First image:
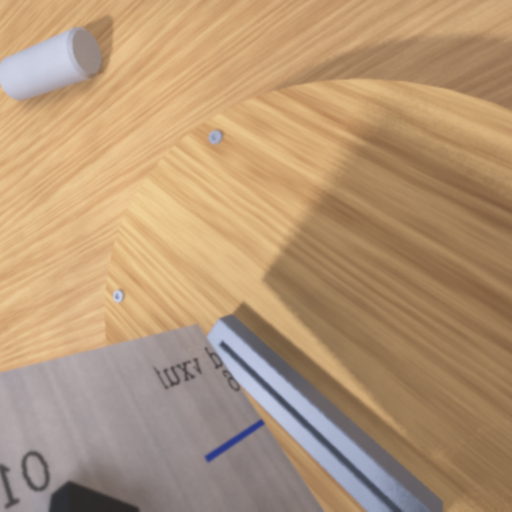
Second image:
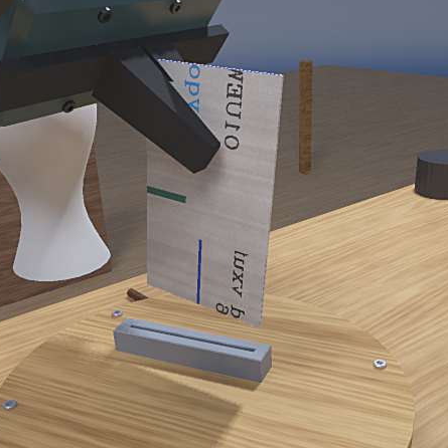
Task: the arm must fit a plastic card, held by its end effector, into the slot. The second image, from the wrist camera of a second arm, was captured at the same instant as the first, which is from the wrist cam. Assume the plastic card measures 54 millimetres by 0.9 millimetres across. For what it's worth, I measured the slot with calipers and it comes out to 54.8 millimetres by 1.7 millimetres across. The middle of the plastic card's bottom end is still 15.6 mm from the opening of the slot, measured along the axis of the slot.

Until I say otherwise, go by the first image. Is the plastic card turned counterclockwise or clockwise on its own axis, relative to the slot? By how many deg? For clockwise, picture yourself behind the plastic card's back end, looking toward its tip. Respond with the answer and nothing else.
Clockwise, 12°

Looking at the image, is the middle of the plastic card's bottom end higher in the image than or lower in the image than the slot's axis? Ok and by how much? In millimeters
Higher, 3.6 mm

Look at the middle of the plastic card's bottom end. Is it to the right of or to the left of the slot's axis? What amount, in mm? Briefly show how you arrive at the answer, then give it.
Tip at [260, 417], slot at [299, 418]
Gap along the axis ≈ 15.6 mm
Pushed straight in, it lands at [280, 400]
Its miss has a component of 19.4 px left
Scale that way ≈ 3.91 px/mm
Offset = 19.4 / 3.91 = 5.0 mm
Final answer: Left, 5.0 mm

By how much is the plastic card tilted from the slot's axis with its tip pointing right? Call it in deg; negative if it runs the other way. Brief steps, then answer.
Tip at [260, 417]
30 mm back along its center line: [192, 462]
If it were straight, that would be at [205, 467]
The difference has a component of 14.9 px left
At about 4.89 px/mm, that's 14.9 / 4.89 = 3.0 mm
Its back end leans asin(3.0 / 30) = 6° that way, so its tip points right
Final answer: 6
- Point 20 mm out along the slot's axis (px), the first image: [275, 445]
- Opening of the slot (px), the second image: [189, 337]
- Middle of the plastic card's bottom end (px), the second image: [200, 304]
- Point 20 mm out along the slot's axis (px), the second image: [185, 292]
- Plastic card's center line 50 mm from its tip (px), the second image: [205, 176]
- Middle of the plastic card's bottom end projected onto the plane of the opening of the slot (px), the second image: [203, 339]

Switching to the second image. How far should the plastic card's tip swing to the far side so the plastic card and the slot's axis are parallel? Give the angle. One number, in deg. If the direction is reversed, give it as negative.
1
